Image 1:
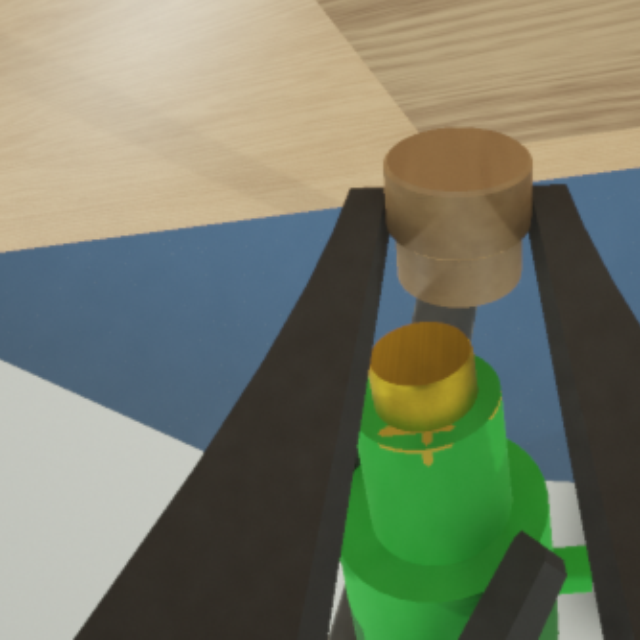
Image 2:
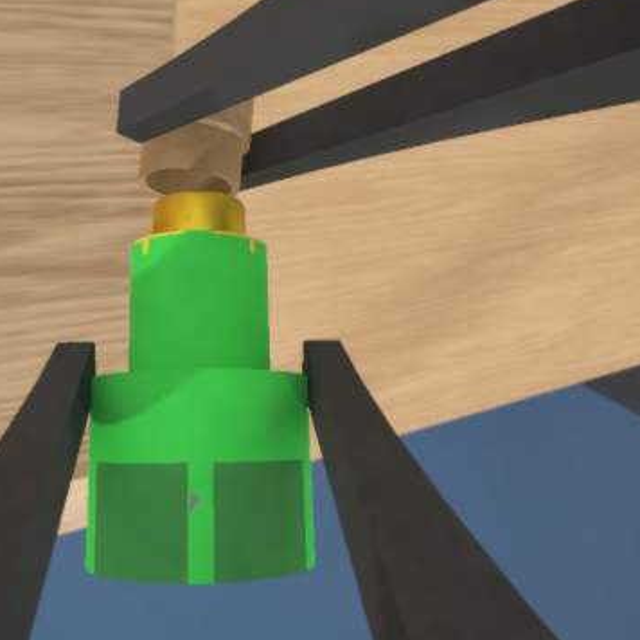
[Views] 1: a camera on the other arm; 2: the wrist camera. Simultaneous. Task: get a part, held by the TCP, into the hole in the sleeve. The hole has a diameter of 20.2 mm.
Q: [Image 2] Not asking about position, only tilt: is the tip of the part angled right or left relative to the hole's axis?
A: Left
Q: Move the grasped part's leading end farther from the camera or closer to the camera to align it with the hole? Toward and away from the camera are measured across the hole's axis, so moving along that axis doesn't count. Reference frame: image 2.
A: Farther
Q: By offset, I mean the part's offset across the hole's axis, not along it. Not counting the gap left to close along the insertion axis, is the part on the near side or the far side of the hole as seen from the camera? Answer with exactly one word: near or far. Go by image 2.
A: near
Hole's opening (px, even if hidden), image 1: (459, 268)
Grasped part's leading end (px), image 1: (419, 352)
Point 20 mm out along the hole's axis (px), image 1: (460, 351)
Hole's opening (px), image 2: (188, 185)
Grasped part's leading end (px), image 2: (198, 205)
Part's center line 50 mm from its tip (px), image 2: (200, 451)
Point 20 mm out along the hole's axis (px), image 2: (178, 268)
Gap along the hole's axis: 9.5 mm
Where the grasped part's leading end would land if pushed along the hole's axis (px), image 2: (203, 163)
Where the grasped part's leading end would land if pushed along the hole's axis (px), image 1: (418, 309)
